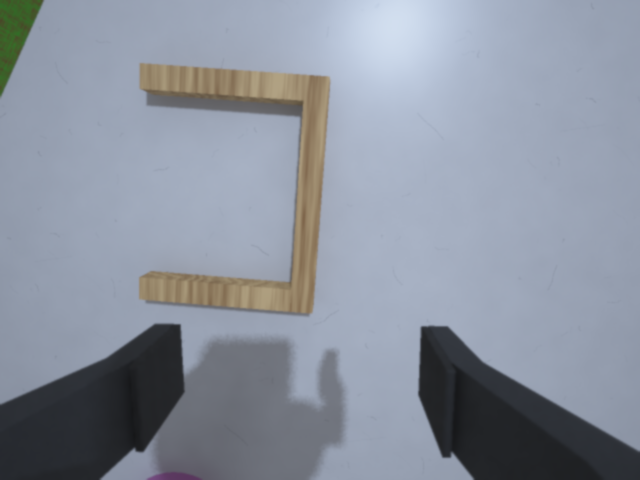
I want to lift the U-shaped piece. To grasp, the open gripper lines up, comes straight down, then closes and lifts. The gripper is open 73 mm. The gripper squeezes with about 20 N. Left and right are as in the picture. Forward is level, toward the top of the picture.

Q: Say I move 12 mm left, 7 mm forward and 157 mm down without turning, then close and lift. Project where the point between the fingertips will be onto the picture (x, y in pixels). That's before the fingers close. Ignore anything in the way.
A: (301, 247)

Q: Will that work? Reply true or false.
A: false

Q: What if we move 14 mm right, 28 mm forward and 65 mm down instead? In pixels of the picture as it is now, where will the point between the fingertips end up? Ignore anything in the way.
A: (341, 238)

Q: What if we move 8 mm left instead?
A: (274, 358)

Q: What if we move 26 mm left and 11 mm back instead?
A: (218, 389)

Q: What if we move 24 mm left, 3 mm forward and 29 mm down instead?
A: (242, 316)

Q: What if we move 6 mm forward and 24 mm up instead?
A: (292, 377)

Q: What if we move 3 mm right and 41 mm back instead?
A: (309, 477)

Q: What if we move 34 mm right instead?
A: (409, 361)

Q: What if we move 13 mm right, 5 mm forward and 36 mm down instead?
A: (340, 308)
